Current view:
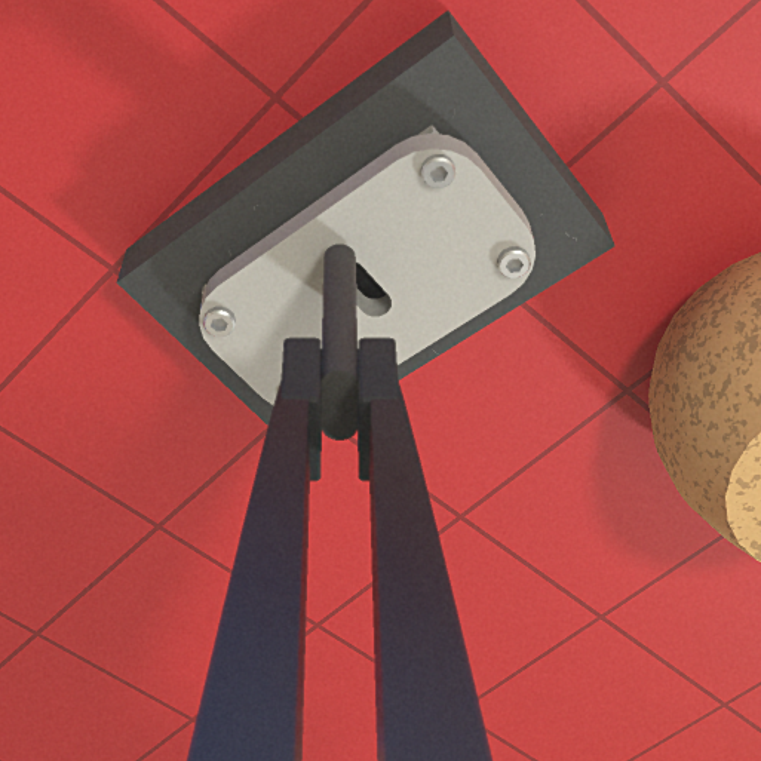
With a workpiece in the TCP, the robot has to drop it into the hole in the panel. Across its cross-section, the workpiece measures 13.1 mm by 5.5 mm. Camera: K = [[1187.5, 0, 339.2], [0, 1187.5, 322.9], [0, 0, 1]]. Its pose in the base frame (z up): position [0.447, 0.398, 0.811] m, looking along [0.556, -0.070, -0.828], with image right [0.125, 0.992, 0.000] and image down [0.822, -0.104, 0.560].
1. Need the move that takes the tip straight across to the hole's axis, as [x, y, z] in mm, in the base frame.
[3.9, 3.5, 0.0]

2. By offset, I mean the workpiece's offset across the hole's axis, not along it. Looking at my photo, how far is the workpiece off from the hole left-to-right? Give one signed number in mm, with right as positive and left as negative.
-3.9 mm

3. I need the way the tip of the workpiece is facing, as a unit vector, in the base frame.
[0.00, 0.00, -1.00]

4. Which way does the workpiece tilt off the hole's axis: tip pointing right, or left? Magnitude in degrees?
0°

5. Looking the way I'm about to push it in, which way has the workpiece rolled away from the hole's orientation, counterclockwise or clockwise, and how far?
Clockwise, 38°.

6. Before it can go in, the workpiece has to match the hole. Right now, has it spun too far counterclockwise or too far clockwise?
clockwise

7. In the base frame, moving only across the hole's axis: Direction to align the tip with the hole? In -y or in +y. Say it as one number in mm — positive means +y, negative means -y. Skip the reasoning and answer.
3.5

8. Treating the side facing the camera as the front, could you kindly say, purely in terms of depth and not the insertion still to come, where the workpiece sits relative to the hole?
In front of it

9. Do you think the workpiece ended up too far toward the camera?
Yes

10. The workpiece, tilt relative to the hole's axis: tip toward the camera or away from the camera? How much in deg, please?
0°

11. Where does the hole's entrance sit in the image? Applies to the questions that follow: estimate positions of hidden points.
(362, 289)

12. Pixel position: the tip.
(339, 276)

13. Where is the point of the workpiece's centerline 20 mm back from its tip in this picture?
(339, 343)

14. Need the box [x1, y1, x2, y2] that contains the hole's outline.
[332, 260, 391, 316]

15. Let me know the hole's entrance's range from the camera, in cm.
20.9 cm

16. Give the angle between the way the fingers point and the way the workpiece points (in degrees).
0°

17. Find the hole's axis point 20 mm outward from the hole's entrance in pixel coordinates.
(364, 355)

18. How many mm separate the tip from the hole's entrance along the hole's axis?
1.3 mm

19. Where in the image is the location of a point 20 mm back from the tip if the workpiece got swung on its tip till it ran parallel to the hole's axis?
(339, 343)

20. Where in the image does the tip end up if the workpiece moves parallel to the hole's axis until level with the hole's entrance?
(339, 272)
